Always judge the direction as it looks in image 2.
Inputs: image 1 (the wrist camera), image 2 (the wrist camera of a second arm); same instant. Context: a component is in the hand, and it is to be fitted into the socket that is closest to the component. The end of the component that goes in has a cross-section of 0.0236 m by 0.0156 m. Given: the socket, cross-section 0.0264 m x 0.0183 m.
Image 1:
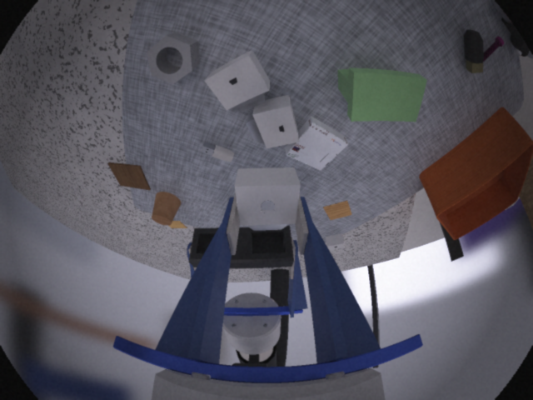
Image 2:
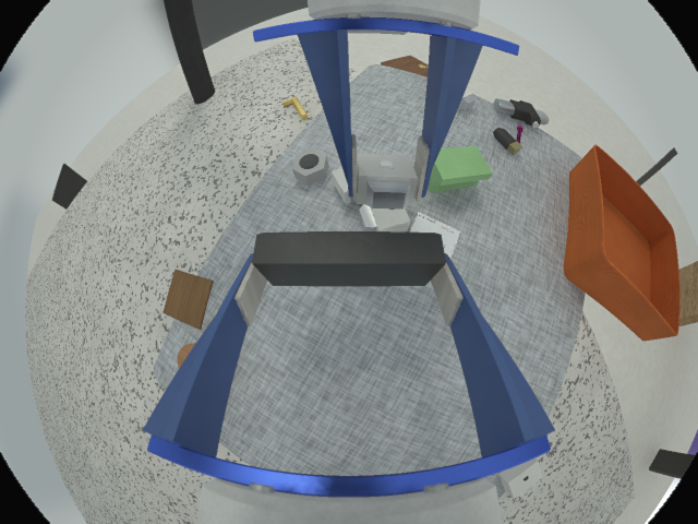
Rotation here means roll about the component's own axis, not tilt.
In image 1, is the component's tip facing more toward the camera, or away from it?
away
